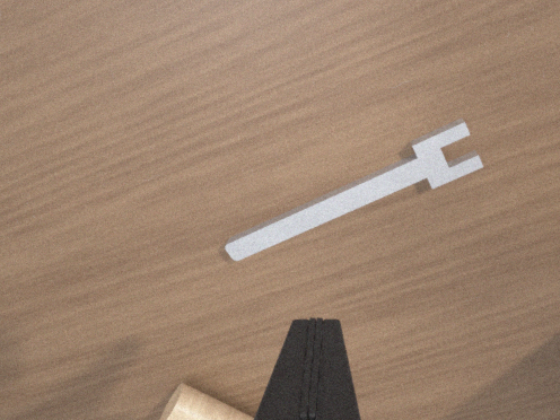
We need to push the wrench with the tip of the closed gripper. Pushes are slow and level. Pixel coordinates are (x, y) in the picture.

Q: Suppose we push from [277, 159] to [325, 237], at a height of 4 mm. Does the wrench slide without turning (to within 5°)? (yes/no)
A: no
